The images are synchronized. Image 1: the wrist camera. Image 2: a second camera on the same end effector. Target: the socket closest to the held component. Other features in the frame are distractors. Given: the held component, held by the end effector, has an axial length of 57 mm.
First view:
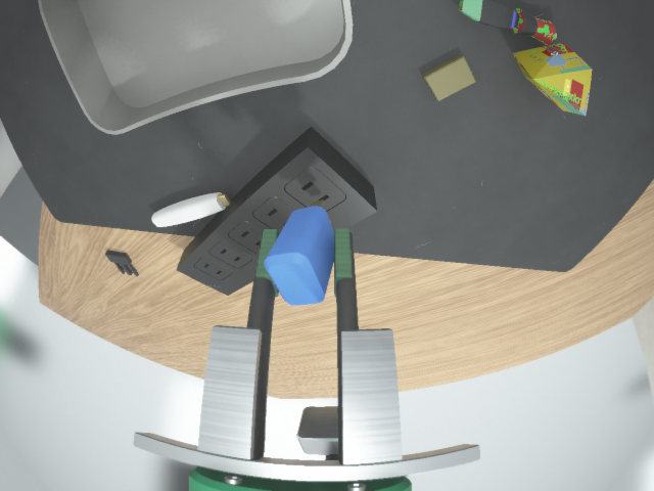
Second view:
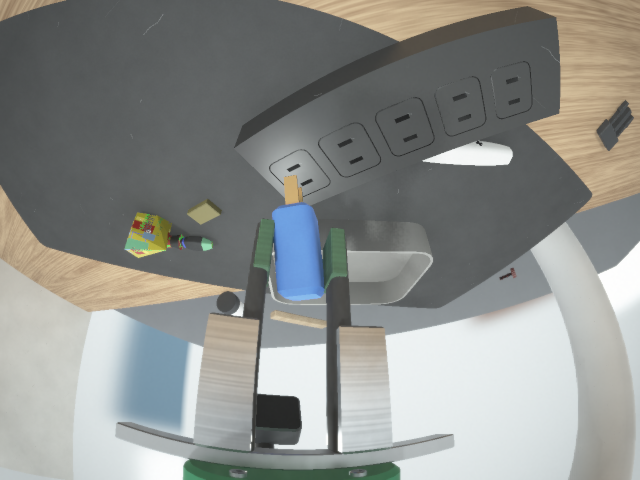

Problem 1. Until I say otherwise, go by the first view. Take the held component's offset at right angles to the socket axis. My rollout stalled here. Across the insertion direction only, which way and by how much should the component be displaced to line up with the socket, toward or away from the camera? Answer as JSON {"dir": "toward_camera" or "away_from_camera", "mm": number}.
{"dir": "toward_camera", "mm": 3.9}

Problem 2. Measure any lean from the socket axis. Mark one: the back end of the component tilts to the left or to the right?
left

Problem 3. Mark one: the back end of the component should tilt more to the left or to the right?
right

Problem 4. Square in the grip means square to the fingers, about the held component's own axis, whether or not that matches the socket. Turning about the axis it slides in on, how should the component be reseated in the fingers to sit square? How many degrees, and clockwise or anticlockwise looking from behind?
18 degrees clockwise

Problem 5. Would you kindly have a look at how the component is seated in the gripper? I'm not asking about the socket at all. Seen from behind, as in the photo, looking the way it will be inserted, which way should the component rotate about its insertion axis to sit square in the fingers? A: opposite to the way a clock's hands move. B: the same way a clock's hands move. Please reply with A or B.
B

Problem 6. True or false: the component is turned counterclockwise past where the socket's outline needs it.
False

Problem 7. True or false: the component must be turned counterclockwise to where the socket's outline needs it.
True

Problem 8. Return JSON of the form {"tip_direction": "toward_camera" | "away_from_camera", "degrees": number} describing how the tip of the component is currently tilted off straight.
{"tip_direction": "away_from_camera", "degrees": 15}

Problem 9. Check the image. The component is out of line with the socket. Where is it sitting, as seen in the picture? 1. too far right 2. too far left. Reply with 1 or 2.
1

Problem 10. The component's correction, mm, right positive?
-4.3 mm

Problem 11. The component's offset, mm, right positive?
4.3 mm
